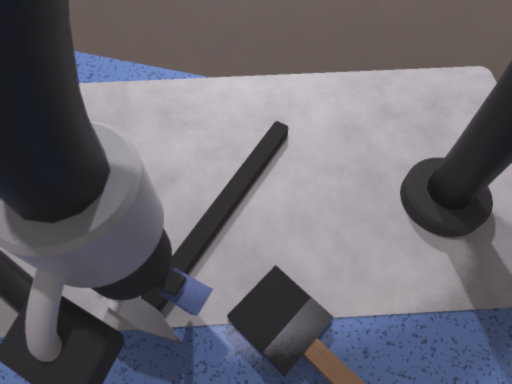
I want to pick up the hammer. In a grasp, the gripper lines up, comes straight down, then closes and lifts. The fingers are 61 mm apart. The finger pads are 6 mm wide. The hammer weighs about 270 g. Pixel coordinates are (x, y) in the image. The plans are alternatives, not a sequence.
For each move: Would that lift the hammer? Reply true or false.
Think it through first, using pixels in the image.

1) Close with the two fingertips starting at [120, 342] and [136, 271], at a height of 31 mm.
Way in: clear.
Between the pads: nothing. They close 9 mm short of it.
Answer: false

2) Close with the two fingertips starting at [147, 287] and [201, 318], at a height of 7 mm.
Way in: clear.
The fingers overlap it by 9 mm from their tips.
Width at the pads: 18 mm
Once gripped, the pads press on it head-on.
Weight: about 270 g
Center of mass: [155, 292], 2 mm horizontally from the middle of where it's gripped
The pads can hold that.
Answer: true

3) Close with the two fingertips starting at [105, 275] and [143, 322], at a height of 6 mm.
Way in: a finger hits the hammer at [144, 320].
Answer: false

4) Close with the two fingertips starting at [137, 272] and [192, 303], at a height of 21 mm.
Way in: clear.
Between the pads: nothing. They close 5 mm short of it.
Answer: false
